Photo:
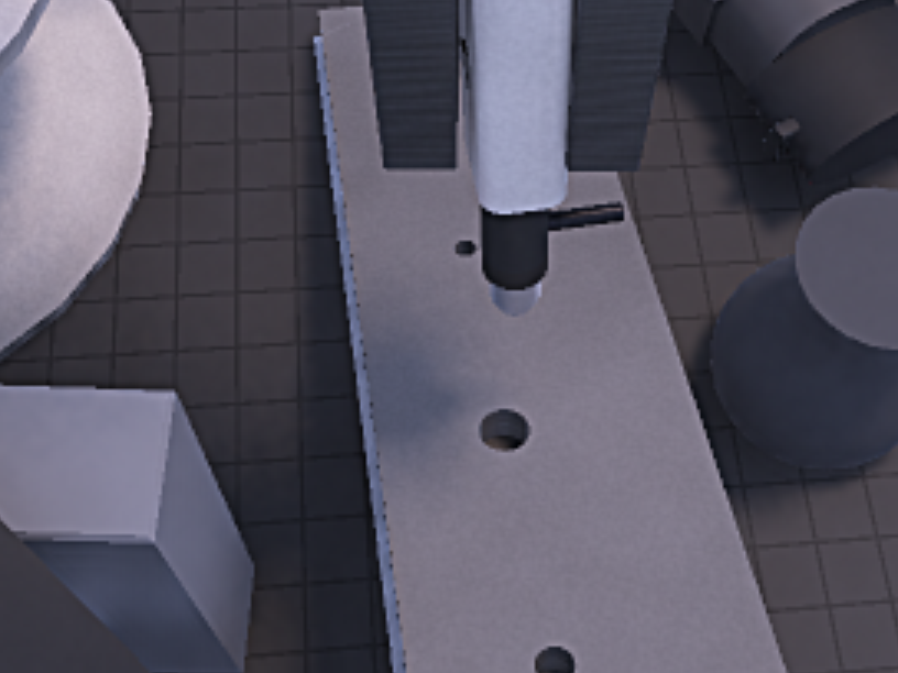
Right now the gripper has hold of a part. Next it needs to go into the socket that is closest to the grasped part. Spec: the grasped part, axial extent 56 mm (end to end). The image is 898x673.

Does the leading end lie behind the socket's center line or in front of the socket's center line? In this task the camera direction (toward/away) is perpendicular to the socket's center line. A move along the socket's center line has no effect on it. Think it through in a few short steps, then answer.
Leading end at (515, 303), socket at (504, 430)
Gap along the axis ≈ 22.3 mm
Pushed straight in, it lands at (512, 406)
Its miss has a component of 24.2 px away from the viewer
Scale that way ≈ 5.79 px/mm
Offset = 24.2 / 5.79 = 4.2 mm
Answer: Behind
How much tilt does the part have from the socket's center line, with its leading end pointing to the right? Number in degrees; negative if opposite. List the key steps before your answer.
Leading end at (515, 303)
30 mm back along its center line: (514, 132)
If it were straight, that would be at (518, 129)
The difference has a component of 4.7 px to the left
At about 8.86 px/mm, that's 4.7 / 8.86 = 0.5 mm
Its back end leans asin(0.5 / 30) = 1° that way, so its leading end points to the right
Answer: +1
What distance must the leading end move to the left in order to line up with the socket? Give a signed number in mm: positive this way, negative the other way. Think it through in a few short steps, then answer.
Leading end at (515, 303), socket at (504, 430)
Gap along the axis ≈ 22.3 mm
Pushed straight in, it lands at (512, 406)
Its miss has a component of 8.0 px to the right
Scale that way ≈ 7.1 px/mm
Offset = 8.0 / 7.1 = 1.1 mm
Answer: +1.1
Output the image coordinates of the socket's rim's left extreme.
(479, 429)
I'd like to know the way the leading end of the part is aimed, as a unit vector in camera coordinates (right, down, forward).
[0.01, 0.67, 0.74]
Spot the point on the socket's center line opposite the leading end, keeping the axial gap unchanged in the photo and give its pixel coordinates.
(505, 327)
